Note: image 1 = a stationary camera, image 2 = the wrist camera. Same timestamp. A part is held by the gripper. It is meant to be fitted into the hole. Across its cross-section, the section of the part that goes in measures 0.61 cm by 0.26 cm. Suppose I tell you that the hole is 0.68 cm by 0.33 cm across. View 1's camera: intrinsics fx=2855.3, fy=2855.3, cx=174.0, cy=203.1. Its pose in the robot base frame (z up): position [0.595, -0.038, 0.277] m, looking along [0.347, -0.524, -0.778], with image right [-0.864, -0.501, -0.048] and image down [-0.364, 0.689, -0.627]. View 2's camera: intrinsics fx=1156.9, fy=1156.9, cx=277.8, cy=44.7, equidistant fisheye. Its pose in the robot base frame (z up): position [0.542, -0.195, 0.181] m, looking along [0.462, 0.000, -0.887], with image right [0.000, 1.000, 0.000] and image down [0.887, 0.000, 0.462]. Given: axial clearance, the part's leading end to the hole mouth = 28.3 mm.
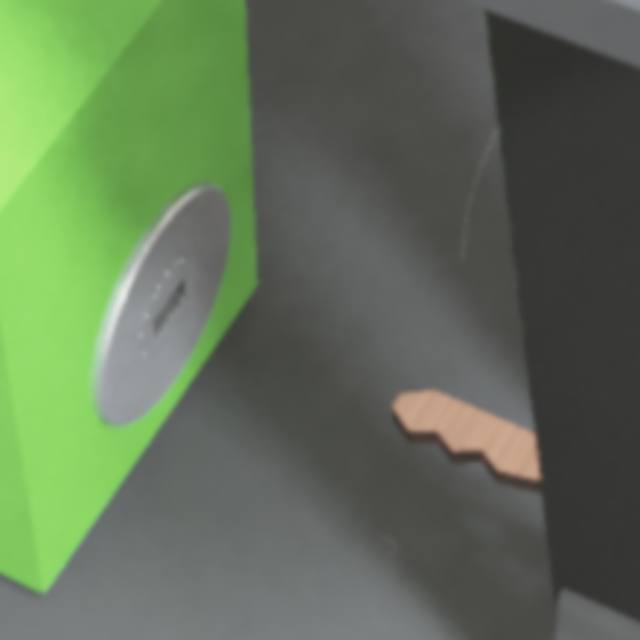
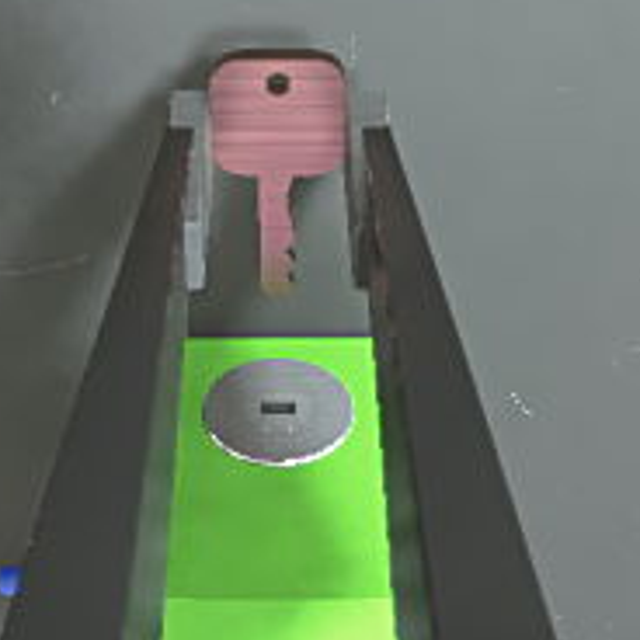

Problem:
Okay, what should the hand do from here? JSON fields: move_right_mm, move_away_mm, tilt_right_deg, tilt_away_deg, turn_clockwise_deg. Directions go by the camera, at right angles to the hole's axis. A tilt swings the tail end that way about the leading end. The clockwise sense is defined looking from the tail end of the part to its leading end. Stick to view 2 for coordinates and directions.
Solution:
{"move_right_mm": 0.0, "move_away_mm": 0.0, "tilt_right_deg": 0, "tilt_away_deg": 0, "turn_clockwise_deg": 0}
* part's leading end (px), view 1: (396, 407)
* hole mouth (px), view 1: (168, 307)
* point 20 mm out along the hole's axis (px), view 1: (328, 377)
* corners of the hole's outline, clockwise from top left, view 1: (183, 277), (184, 295), (154, 338), (152, 320)
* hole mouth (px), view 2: (278, 407)
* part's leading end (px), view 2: (278, 295)
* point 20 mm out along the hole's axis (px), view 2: (278, 330)
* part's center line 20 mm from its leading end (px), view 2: (278, 202)
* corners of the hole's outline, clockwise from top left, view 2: (260, 401), (295, 401), (296, 413), (260, 413)
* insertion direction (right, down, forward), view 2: [0.00, 0.89, 0.46]
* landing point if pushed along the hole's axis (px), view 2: (278, 407)
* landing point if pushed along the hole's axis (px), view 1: (168, 307)
